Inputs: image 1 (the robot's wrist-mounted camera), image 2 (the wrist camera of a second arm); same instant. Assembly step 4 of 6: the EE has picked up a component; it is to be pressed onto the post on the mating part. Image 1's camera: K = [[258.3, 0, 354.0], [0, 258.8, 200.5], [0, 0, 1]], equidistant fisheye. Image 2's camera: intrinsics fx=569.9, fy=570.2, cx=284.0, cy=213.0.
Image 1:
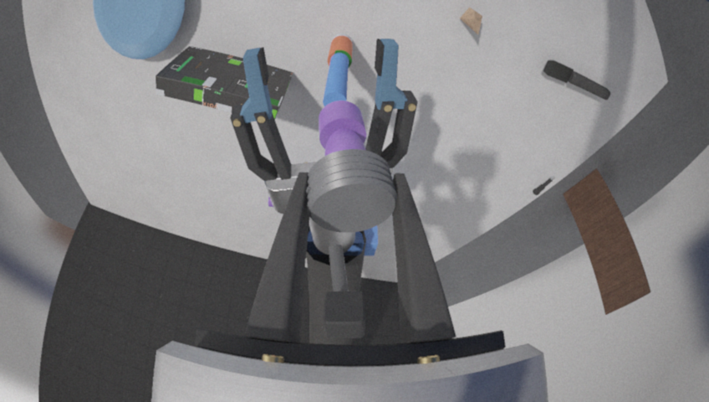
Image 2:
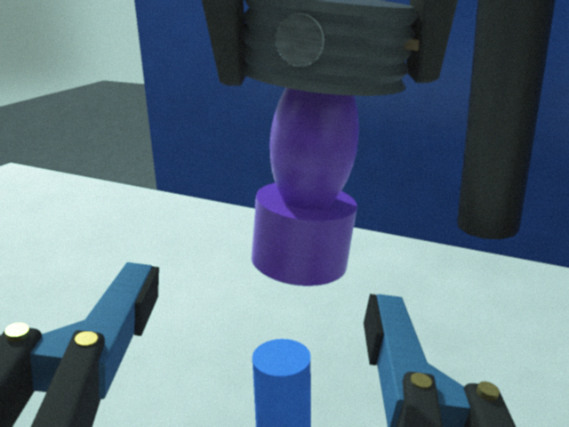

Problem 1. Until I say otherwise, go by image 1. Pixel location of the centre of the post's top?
[334, 102]

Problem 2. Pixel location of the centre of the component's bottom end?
[340, 118]

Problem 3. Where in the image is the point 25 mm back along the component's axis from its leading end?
[345, 153]

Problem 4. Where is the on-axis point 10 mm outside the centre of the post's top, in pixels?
[333, 112]

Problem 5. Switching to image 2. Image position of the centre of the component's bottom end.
[298, 261]

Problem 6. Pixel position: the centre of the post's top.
[281, 356]

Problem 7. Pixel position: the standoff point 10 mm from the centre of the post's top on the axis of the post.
[280, 319]

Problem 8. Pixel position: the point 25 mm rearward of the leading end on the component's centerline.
[312, 152]

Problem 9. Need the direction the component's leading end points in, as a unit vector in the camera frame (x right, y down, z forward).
[-0.10, 0.91, 0.40]

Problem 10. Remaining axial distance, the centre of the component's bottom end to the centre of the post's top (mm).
21.9 mm

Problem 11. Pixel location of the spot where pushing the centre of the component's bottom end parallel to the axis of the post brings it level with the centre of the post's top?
[299, 344]

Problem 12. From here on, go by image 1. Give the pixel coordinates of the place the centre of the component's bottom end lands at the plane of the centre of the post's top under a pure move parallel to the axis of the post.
[342, 95]

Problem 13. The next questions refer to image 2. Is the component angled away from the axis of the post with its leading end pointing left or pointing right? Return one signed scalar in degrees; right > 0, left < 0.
-6.9

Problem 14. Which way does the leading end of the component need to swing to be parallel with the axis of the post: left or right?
Right

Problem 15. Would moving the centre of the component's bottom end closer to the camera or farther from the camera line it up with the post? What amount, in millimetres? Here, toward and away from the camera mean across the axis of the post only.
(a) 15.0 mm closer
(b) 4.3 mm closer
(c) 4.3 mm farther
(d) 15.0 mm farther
b

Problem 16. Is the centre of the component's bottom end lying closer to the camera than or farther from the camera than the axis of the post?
Farther

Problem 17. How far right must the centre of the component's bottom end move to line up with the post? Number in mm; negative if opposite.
-4.3

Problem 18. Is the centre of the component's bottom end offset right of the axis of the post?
Yes
